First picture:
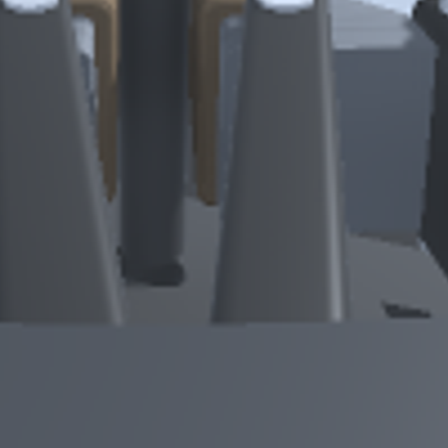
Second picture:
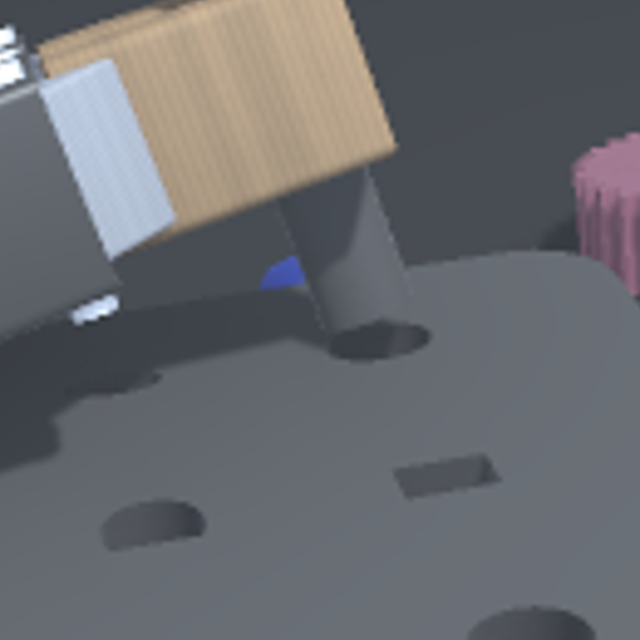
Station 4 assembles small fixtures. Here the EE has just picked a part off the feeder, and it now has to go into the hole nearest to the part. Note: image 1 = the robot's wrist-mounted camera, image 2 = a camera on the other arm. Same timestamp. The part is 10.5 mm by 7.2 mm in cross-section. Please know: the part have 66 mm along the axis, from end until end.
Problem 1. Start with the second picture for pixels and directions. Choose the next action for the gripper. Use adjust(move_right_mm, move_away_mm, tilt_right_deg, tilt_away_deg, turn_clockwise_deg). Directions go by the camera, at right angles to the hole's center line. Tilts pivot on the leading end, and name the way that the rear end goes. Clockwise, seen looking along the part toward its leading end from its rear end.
adjust(0.7, -0.3, 15, -13, 0)
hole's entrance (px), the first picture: (148, 265)
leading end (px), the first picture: (152, 240)
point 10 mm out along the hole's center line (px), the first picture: (173, 181)
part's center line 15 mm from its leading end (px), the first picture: (153, 117)
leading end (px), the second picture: (369, 314)
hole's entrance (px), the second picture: (378, 341)
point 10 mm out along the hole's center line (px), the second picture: (371, 258)
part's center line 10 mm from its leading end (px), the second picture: (337, 229)
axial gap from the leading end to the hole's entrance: 3 mm
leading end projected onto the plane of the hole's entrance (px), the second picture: (372, 340)
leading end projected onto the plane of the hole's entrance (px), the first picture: (144, 266)
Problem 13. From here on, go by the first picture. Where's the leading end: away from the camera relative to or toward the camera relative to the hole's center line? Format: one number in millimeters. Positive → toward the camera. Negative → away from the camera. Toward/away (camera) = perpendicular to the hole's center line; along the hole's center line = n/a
1
